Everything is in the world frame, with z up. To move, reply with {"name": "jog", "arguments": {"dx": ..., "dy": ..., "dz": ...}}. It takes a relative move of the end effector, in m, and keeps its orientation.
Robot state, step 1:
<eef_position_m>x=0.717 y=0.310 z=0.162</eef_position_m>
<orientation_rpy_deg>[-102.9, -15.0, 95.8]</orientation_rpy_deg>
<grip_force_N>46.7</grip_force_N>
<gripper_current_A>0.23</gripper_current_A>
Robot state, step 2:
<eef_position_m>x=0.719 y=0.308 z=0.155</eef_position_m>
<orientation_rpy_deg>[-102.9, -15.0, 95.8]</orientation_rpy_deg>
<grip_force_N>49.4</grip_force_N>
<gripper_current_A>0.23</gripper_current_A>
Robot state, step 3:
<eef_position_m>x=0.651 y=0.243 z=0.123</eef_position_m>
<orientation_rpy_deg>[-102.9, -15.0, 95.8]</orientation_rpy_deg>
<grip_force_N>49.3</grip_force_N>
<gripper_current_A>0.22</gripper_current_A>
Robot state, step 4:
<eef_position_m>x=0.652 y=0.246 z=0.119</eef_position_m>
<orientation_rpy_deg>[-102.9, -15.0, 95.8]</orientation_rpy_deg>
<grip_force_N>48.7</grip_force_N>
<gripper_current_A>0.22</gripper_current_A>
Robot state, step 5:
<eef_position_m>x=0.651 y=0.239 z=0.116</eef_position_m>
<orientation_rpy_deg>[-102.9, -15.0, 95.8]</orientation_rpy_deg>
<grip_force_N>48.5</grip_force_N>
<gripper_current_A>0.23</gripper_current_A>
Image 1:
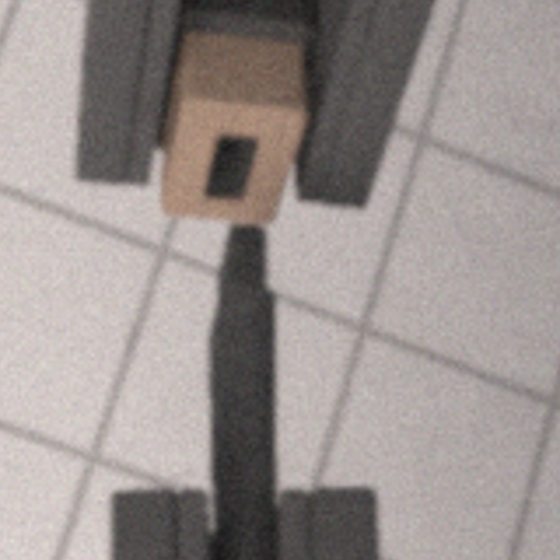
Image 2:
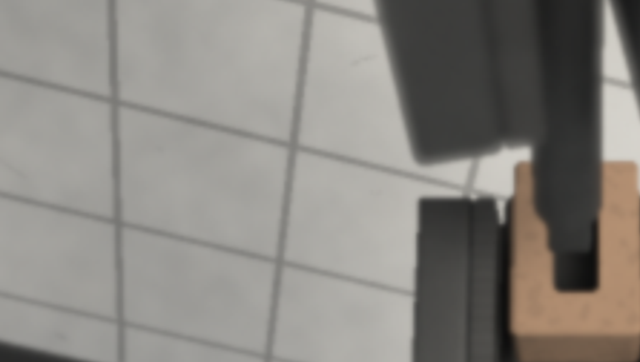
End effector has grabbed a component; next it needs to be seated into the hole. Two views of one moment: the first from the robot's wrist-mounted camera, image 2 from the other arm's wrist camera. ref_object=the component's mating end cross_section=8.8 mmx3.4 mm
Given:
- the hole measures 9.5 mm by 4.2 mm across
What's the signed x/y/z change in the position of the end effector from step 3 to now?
x=0.000 y=-0.004 z=-0.007
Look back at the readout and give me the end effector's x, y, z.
x=0.651 y=0.239 z=0.116
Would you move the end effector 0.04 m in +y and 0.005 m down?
{"name": "jog", "arguments": {"dx": 0.000, "dy": 0.040, "dz": -0.005}}
